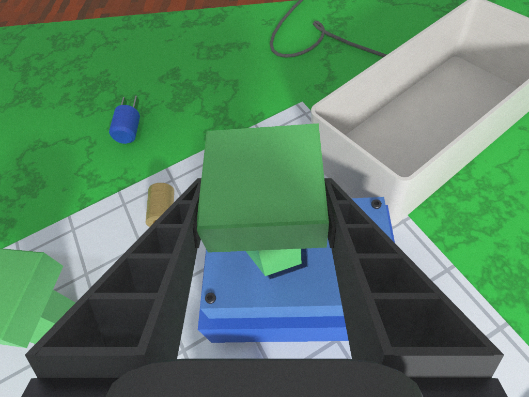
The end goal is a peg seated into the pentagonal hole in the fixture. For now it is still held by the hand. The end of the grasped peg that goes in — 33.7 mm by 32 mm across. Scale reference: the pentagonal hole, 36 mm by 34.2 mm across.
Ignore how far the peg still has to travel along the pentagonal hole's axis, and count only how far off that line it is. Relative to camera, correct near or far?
Far
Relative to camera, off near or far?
Near
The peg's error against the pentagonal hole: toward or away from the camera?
Toward
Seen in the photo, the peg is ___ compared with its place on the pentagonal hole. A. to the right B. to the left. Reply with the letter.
B
